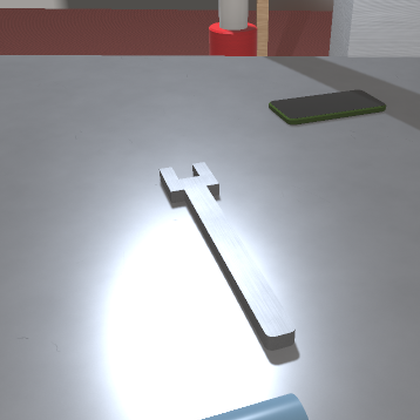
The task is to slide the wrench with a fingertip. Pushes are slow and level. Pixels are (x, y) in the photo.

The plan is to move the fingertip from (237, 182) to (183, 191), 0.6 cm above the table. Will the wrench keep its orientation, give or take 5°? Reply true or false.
false
